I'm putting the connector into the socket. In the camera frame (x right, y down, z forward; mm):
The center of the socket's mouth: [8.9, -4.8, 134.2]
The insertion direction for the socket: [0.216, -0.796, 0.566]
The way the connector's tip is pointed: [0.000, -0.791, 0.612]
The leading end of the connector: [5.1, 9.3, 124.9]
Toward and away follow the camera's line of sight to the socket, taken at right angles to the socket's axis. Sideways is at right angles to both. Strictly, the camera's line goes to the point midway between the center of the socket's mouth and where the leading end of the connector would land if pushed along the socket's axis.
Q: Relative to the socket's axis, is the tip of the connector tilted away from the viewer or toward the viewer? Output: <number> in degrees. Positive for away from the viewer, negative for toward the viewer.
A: 3.4

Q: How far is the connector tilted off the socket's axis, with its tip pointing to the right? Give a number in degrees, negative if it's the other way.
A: -12.2

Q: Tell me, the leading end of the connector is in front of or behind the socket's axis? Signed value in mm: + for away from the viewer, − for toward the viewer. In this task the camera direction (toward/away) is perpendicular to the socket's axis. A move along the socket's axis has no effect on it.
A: 0.6
